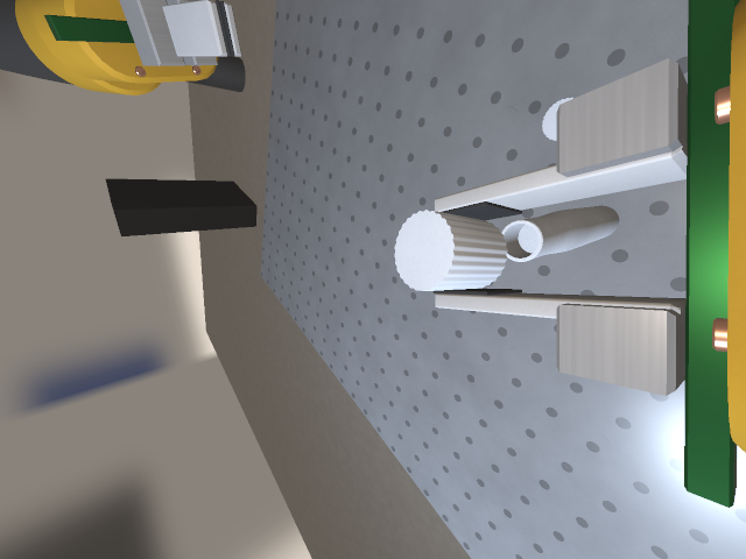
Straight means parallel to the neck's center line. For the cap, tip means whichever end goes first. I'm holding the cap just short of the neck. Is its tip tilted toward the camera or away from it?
Toward the camera.

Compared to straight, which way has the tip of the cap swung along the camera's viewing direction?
Toward the camera

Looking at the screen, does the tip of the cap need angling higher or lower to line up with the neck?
Higher

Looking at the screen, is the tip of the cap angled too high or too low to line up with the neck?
Too low

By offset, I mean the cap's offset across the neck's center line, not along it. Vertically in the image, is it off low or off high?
Low

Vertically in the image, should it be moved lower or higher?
Higher

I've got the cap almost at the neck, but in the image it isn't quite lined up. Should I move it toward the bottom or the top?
top
